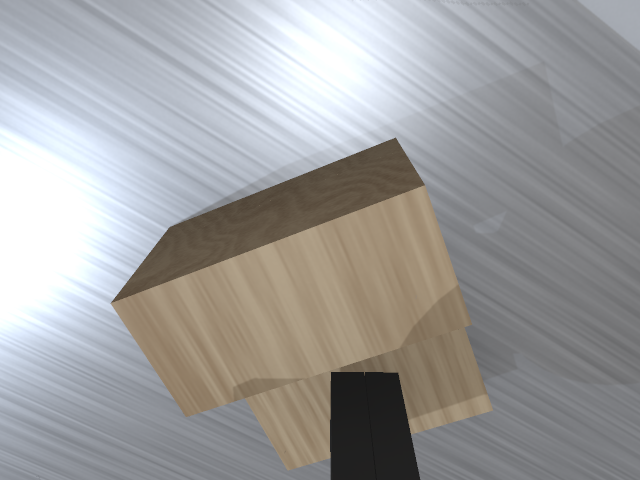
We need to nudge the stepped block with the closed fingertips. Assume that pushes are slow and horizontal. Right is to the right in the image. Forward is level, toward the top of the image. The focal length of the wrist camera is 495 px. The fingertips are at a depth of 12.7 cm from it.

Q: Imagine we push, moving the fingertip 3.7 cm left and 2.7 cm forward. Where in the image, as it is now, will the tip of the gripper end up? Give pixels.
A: (209, 310)

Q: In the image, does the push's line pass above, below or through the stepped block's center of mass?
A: Below it

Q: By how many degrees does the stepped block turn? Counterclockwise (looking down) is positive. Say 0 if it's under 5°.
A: -25

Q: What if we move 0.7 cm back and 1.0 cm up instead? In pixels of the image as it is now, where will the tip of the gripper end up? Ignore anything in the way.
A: (364, 455)
